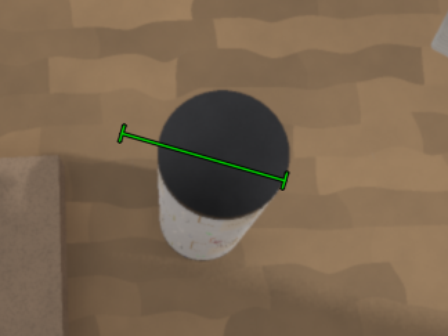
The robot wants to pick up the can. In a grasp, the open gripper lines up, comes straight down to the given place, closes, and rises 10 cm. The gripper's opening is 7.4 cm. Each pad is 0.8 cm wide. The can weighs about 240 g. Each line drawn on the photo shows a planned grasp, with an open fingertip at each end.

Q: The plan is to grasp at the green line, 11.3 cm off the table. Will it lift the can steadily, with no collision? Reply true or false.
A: true
